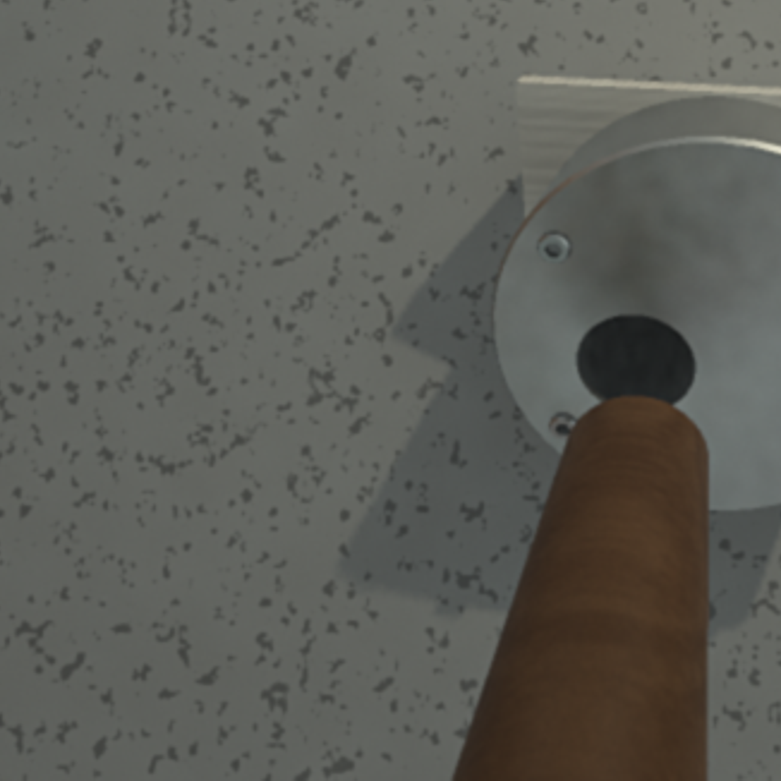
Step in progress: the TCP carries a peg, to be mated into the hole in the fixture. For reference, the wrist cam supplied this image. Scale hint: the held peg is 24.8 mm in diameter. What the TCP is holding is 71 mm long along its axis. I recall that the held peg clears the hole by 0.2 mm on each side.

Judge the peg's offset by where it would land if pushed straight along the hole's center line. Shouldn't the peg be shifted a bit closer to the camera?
No
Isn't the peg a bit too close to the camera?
Yes
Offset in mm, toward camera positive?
1.4 mm
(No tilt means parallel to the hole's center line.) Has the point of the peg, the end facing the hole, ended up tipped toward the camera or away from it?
Away from it
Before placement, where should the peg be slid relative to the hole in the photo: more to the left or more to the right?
It should be slid more to the left.
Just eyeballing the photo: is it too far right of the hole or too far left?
It's too far right.
